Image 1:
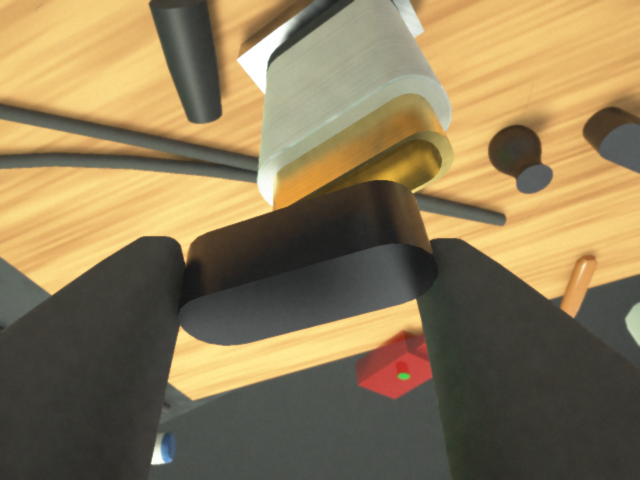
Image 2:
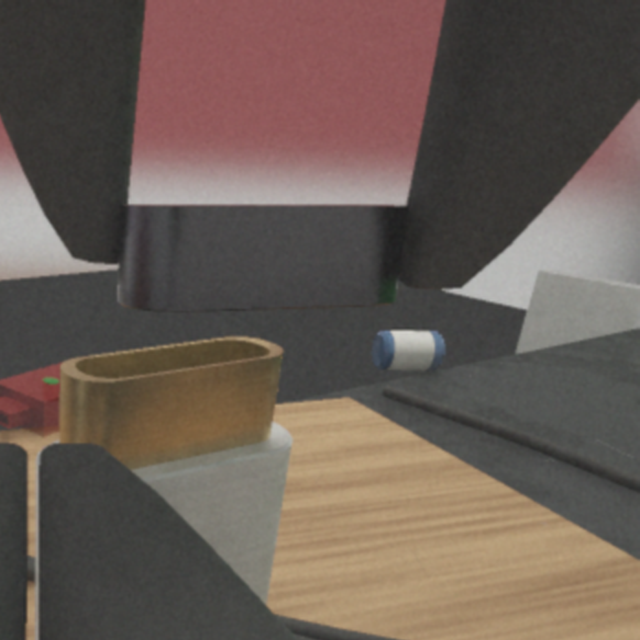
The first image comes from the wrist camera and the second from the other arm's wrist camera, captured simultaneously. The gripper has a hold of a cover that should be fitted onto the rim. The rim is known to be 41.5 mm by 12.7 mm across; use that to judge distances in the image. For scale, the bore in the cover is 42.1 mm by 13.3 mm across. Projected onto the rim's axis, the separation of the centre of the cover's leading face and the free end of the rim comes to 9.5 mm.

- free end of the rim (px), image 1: [357, 195]
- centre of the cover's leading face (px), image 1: [299, 236]
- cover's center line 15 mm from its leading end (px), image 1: [304, 300]
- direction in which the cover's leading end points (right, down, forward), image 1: [-0.07, -0.74, 0.67]
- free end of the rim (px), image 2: [175, 357]
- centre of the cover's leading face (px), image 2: [256, 301]
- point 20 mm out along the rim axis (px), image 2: [186, 235]
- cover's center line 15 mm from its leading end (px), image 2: [265, 205]
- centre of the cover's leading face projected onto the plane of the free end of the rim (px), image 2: [249, 357]
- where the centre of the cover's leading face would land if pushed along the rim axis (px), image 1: [298, 206]

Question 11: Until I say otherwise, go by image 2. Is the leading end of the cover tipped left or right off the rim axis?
right

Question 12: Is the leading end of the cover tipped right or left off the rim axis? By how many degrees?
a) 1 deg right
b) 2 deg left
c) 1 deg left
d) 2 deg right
d

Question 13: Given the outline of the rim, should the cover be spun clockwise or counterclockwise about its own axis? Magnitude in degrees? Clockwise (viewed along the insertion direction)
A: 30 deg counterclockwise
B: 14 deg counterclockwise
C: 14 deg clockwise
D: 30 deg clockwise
B

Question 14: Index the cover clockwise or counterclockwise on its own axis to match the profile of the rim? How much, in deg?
counterclockwise, 14 deg

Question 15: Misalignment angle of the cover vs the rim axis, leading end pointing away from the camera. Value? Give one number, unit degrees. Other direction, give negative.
-5

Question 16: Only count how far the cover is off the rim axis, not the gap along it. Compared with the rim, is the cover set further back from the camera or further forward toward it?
Further back

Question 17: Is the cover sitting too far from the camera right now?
Yes

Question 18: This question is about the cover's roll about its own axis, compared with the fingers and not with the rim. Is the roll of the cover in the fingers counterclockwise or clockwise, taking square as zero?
counterclockwise

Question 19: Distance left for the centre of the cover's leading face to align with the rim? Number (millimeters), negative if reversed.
12
